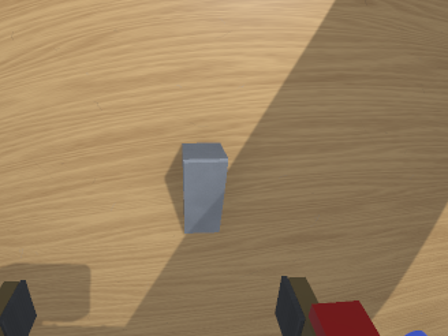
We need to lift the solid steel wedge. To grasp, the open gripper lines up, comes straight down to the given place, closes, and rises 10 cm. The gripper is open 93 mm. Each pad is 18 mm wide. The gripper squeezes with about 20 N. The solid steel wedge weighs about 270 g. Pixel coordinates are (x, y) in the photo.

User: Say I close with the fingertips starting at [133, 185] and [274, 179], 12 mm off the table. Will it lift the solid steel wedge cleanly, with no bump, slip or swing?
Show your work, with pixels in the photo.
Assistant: Way in: clear.
The fingers overlap it by 19 mm from their tips.
Width at the pads: 24 mm
Once gripped, the pads press on it head-on.
Weight: about 270 g
Center of mass: [202, 182], 1 mm horizontally from the middle of where it's gripped
The pads can hold that.
Answer: Yes
